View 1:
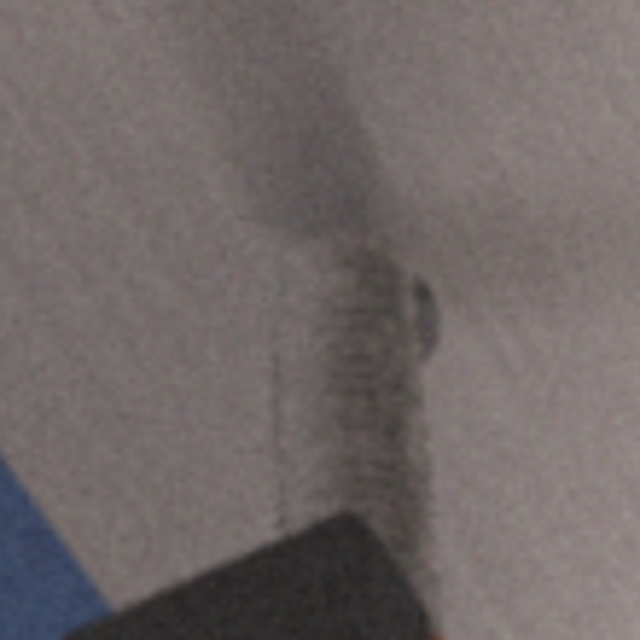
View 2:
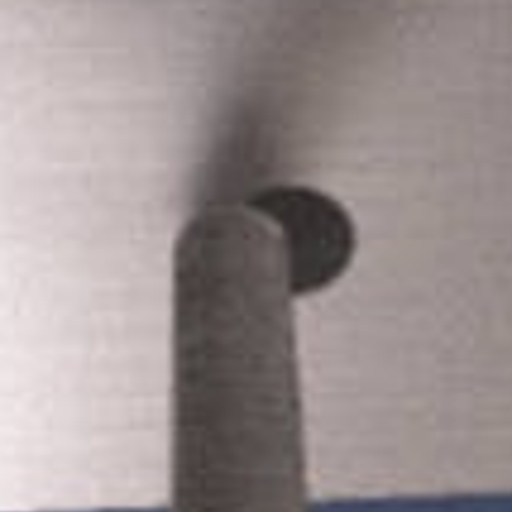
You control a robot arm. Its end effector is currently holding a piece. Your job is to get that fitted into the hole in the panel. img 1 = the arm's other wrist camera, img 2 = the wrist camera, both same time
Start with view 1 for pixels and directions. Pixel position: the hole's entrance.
(361, 325)
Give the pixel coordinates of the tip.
(346, 290)
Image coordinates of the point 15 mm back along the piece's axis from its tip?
(350, 419)
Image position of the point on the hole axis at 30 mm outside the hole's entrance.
(371, 601)
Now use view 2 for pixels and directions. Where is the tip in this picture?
(230, 251)
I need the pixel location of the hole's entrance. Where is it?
(289, 242)
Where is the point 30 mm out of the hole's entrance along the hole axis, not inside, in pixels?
(306, 464)
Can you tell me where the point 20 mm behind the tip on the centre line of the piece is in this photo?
(235, 397)
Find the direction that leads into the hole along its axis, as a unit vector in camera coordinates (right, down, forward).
[-0.05, -0.46, 0.89]
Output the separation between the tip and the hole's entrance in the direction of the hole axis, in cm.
0.3
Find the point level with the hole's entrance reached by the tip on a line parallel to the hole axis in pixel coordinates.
(229, 230)
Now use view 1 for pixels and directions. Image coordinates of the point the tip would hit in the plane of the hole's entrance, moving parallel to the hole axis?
(345, 264)
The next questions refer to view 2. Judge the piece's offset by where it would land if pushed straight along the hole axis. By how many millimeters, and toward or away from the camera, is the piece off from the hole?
2 mm toward the camera.
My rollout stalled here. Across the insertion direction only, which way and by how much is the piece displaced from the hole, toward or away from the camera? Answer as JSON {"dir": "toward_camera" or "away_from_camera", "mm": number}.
{"dir": "toward_camera", "mm": 2}
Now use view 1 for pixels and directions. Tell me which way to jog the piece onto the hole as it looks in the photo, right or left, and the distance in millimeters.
Right, 1 millimeter
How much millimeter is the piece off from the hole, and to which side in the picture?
1 mm to the left
